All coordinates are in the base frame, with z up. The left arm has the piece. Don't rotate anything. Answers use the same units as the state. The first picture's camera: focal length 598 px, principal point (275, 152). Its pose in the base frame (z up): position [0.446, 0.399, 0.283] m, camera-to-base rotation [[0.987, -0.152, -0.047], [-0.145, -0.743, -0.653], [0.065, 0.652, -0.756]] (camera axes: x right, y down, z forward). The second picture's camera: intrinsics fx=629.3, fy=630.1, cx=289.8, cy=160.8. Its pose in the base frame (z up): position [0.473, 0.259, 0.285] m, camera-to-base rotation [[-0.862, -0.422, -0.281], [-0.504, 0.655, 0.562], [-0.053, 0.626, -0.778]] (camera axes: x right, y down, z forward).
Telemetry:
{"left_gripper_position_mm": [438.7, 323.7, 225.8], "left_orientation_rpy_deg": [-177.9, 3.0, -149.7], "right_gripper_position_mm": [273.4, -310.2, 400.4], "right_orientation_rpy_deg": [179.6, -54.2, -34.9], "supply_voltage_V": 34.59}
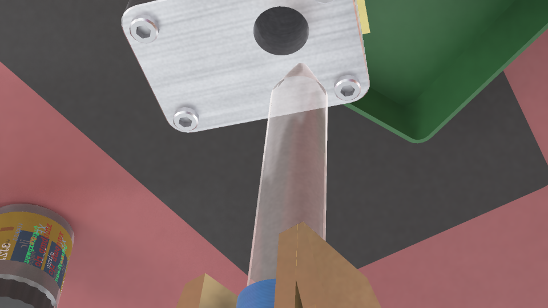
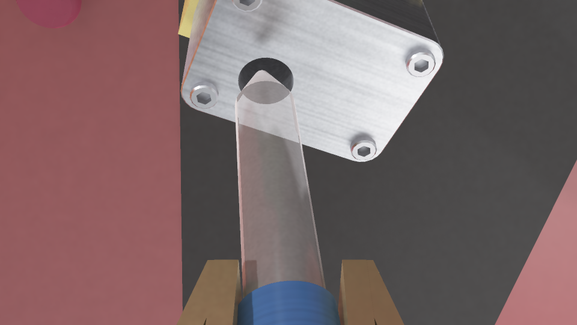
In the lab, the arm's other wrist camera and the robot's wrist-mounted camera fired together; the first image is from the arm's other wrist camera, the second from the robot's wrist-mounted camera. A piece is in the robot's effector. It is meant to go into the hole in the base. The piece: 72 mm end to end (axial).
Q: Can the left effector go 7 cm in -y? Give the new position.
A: [438.7, 253.7, 225.8]

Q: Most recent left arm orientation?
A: [-177.9, 3.0, -149.7]

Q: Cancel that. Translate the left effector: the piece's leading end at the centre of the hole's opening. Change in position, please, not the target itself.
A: [-3.2, 5.4, -8.0]
